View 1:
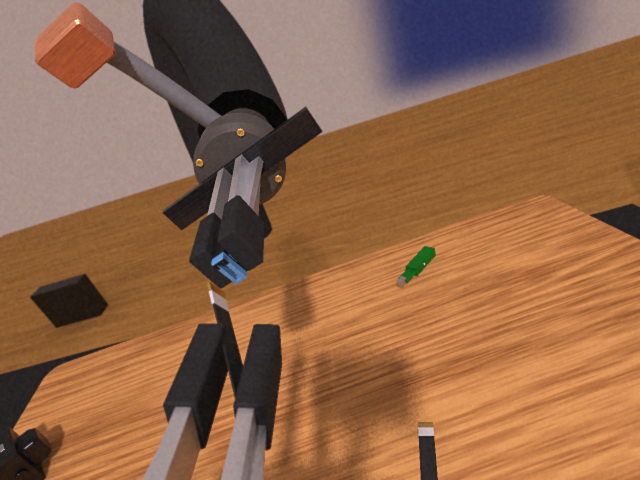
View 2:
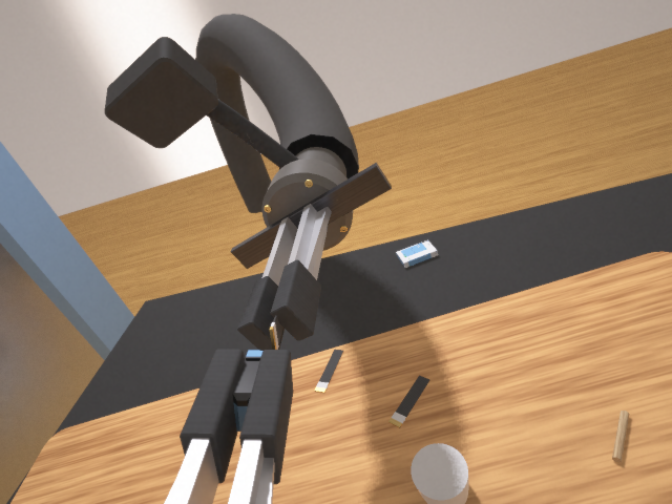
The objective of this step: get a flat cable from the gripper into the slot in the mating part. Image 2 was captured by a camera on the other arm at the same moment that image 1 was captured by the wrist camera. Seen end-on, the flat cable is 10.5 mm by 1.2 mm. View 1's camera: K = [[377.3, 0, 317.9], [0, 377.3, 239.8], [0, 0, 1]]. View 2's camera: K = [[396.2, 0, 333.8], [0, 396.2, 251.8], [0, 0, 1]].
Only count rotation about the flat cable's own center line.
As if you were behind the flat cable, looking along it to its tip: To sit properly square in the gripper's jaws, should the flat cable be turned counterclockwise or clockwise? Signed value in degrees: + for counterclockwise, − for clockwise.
-22

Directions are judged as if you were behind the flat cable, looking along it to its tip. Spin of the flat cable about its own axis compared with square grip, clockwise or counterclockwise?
counterclockwise

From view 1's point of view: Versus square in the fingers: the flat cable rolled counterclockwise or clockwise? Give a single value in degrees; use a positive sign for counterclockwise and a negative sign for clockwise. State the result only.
22

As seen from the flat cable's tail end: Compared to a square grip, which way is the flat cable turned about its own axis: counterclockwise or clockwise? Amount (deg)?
counterclockwise, 22 degrees
